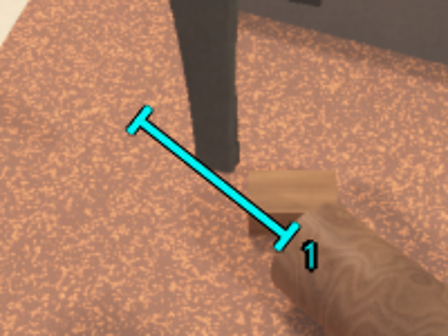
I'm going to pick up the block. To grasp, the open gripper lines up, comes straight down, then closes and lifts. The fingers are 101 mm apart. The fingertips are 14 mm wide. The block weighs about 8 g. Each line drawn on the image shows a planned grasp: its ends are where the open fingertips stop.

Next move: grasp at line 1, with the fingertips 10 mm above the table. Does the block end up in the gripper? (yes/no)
no
